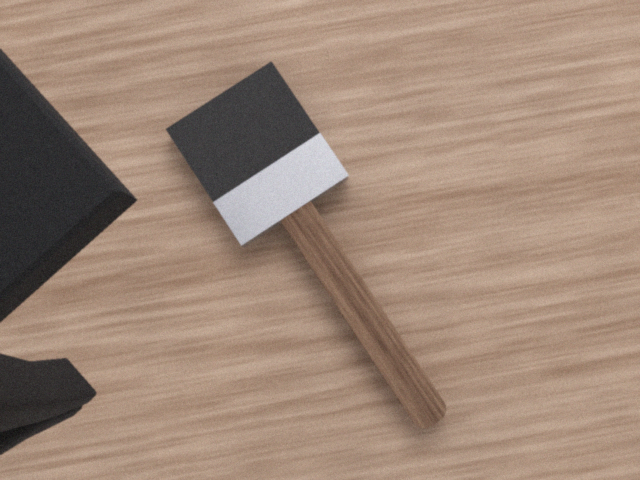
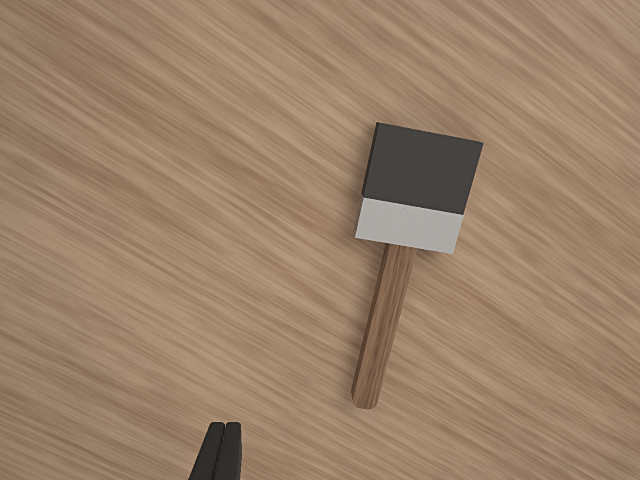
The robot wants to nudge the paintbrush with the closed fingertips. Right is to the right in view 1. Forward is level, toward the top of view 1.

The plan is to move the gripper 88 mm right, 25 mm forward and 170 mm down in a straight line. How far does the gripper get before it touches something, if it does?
About 179 mm
